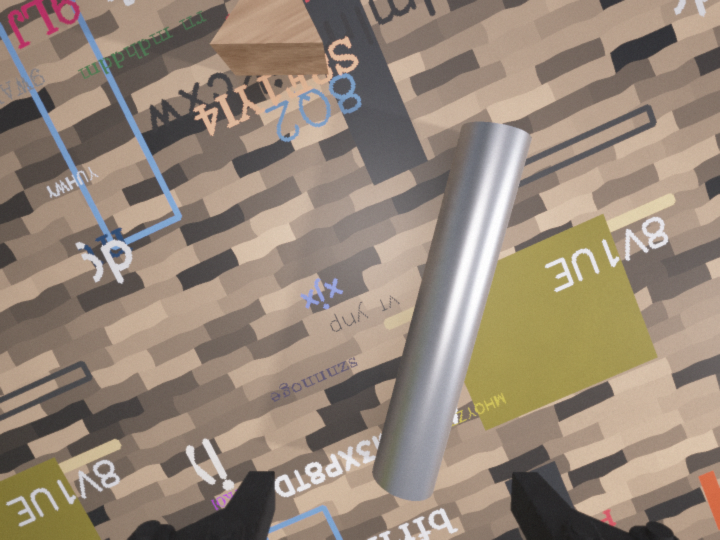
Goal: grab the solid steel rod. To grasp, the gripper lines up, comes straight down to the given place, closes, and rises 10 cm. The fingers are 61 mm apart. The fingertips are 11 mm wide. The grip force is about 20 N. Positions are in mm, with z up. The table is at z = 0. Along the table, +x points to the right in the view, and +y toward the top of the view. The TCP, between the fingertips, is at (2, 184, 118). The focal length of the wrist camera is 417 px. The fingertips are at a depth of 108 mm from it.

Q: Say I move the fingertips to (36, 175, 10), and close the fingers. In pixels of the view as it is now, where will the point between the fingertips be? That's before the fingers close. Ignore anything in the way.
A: (440, 372)

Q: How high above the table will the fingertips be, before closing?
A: 10 mm

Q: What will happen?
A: It swings in the fingers, since they grip too far from its center of mass.
